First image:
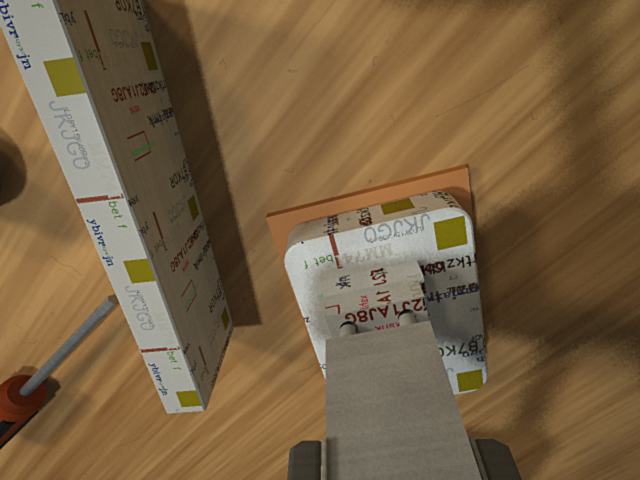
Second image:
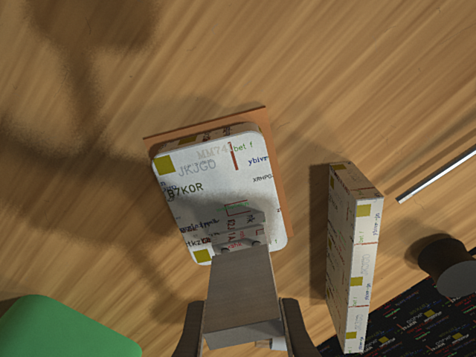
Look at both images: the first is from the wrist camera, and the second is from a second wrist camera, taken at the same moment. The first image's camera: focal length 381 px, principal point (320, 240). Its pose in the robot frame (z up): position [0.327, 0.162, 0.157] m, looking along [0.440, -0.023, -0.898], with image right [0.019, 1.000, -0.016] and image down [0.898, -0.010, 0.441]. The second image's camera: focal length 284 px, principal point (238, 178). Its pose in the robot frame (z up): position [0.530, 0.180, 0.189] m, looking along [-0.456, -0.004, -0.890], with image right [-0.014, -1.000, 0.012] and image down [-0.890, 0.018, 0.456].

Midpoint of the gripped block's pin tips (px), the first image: (376, 323)
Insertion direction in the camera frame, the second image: [-0.01, -0.46, 0.89]
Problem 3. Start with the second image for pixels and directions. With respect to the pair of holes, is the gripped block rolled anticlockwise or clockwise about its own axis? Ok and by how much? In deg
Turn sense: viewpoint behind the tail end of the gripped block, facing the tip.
0 degrees
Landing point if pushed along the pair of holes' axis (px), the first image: (376, 322)
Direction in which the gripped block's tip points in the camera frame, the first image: [0.01, -0.53, 0.85]
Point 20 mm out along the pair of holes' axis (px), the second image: (241, 271)
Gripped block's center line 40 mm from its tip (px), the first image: (394, 435)
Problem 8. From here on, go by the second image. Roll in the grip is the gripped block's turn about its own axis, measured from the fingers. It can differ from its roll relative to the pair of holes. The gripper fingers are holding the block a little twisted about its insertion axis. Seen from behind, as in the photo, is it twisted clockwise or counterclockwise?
Counterclockwise
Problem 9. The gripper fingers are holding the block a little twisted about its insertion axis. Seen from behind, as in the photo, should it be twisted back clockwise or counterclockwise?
Clockwise
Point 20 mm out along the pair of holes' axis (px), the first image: (385, 364)
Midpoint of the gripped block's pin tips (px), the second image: (241, 248)
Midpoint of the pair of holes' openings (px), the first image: (377, 322)
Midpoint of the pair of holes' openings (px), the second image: (240, 248)
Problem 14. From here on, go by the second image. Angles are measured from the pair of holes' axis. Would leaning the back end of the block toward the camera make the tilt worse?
Yes
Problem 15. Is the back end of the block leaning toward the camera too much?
Yes
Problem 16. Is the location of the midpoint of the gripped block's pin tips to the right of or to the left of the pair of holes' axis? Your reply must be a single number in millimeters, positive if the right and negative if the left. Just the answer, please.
0
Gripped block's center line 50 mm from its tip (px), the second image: (243, 313)
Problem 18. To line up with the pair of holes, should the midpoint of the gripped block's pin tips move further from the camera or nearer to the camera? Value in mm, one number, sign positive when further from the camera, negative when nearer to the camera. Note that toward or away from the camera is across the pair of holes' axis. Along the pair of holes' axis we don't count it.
0
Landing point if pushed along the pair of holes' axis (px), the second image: (241, 248)
